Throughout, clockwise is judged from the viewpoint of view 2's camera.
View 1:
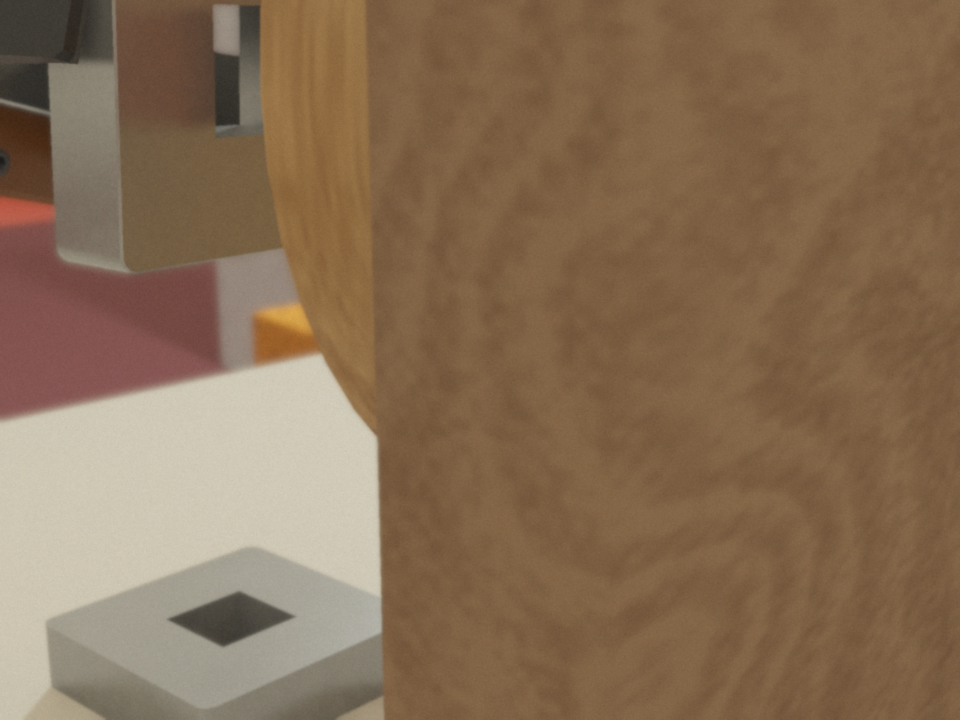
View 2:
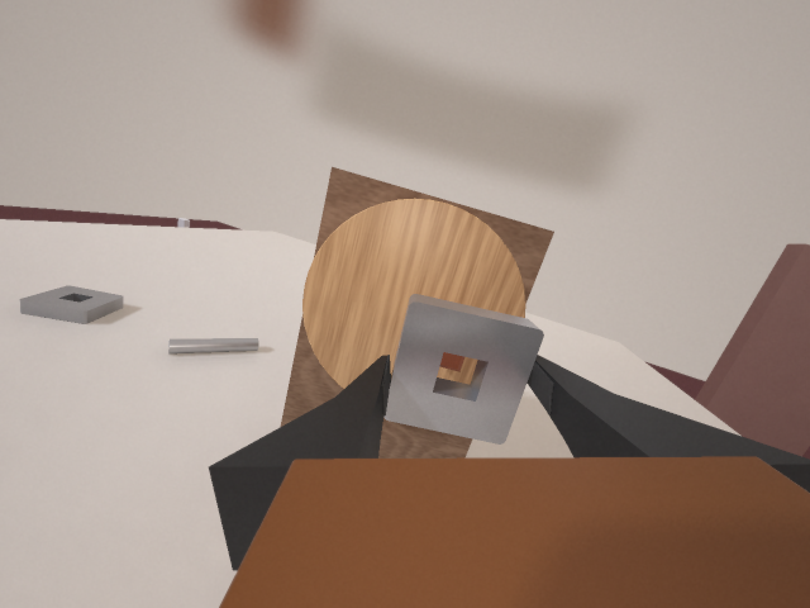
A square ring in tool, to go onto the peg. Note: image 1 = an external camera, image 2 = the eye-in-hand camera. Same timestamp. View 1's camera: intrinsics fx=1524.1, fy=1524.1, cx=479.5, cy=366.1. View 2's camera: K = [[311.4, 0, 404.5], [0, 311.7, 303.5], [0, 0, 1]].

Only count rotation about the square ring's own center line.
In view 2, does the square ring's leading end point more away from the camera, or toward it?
Away
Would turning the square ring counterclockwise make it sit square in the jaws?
Yes
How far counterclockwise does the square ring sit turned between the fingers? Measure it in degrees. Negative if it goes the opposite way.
-15
